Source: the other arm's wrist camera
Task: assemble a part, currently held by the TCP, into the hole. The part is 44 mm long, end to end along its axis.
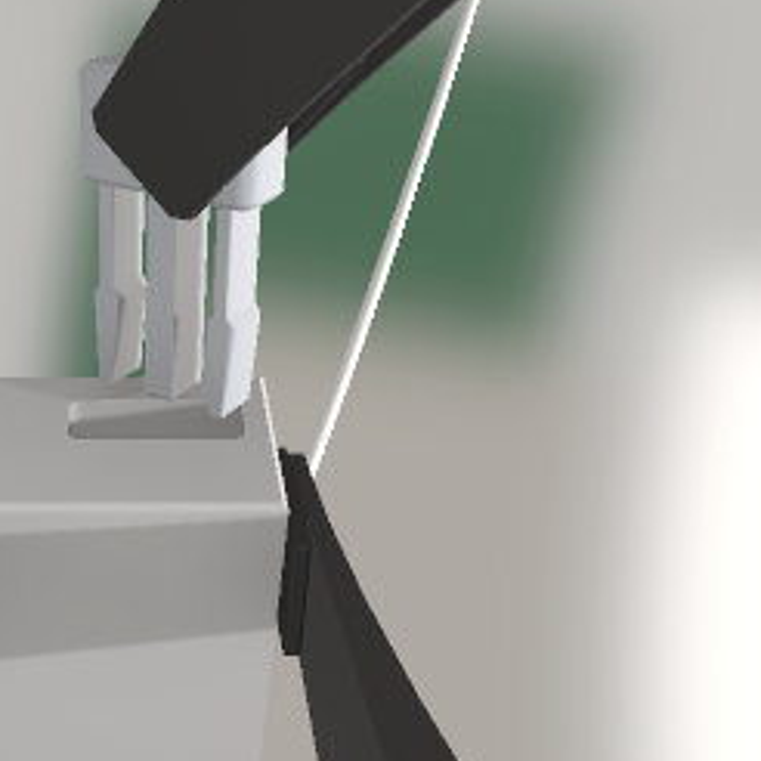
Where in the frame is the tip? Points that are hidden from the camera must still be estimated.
(173, 388)
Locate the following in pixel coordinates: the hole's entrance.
(155, 419)
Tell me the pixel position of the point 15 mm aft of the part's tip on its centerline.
(176, 288)
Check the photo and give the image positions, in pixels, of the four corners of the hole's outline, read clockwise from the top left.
(69, 399), (240, 399), (246, 439), (66, 439)
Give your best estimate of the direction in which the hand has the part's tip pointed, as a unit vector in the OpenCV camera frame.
[0.00, 0.90, 0.43]
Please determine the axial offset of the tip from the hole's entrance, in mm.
1.5
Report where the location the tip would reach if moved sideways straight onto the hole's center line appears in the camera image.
(155, 410)
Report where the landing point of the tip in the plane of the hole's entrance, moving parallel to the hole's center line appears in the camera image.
(172, 397)
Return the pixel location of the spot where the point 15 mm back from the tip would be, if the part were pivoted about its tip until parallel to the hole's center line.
(176, 296)
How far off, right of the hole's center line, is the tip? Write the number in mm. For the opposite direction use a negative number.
2.3
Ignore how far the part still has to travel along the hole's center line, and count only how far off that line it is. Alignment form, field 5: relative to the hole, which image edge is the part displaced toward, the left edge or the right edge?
Right edge
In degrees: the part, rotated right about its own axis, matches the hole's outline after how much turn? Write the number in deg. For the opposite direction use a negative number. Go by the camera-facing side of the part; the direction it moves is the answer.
35
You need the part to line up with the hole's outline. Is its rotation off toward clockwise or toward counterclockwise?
It's off toward clockwise.
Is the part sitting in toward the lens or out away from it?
out
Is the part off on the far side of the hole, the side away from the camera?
Yes
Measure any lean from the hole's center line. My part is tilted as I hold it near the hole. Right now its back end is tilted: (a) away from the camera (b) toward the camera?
a
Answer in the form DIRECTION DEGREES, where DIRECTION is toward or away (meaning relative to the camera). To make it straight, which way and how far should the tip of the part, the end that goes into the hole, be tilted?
away 9
